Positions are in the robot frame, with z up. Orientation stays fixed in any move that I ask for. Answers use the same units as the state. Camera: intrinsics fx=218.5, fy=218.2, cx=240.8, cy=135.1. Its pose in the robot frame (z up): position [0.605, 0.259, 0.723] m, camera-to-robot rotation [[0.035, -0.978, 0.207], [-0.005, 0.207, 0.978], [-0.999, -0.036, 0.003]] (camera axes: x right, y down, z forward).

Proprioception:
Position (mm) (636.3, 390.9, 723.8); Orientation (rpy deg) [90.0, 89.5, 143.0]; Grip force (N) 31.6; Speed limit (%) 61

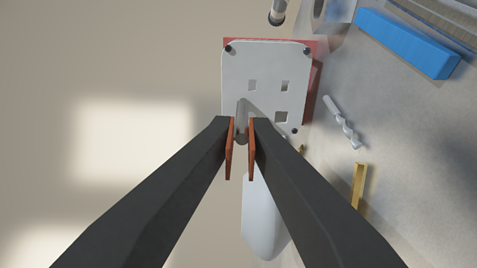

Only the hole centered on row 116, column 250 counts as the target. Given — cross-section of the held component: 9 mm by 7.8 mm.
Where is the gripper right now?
(636.3, 390.9, 723.8)
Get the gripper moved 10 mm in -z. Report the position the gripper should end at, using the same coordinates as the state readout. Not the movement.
(636.3, 390.9, 713.8)
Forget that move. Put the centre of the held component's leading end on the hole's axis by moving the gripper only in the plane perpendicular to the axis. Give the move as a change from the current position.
(-10.1, 8.0, -6.8)
